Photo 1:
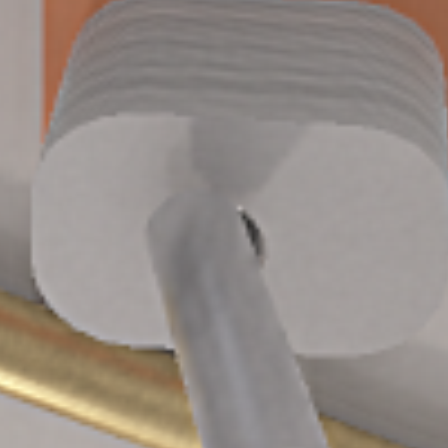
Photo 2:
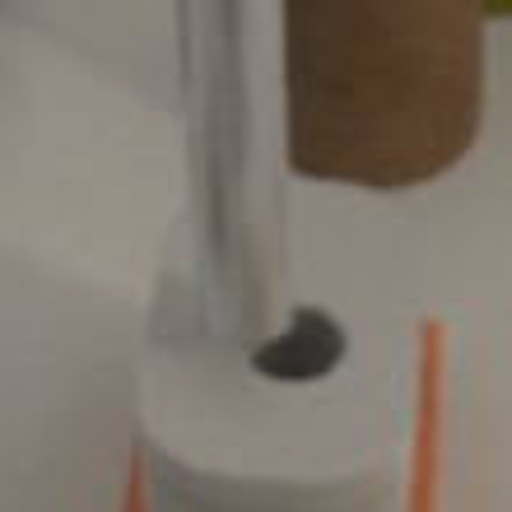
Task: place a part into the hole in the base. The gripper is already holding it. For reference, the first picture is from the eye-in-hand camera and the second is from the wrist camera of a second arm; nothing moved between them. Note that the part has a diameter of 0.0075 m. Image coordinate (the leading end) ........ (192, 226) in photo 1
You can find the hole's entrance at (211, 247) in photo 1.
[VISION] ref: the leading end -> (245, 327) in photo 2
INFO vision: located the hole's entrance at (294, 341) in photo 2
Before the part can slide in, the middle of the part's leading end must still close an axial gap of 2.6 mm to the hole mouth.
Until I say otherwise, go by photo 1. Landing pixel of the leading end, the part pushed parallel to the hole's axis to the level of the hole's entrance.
(195, 206)
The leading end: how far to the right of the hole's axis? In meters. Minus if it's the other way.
-0.002
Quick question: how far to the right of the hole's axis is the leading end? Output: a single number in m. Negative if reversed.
-0.002
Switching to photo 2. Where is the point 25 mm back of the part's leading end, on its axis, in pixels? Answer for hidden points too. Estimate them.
(231, 31)
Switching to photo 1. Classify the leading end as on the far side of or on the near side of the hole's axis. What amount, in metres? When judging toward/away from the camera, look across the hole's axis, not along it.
near side, 0.004 m
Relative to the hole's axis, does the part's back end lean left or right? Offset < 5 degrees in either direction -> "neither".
right
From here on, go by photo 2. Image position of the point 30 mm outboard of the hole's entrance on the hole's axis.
(301, 47)
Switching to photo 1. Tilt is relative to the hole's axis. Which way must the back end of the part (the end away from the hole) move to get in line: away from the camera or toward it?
Away from the camera
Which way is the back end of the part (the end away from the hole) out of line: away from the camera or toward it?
Toward it
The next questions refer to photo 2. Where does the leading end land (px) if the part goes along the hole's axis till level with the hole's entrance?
(245, 349)
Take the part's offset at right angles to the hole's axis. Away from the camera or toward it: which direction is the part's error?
Toward the camera.
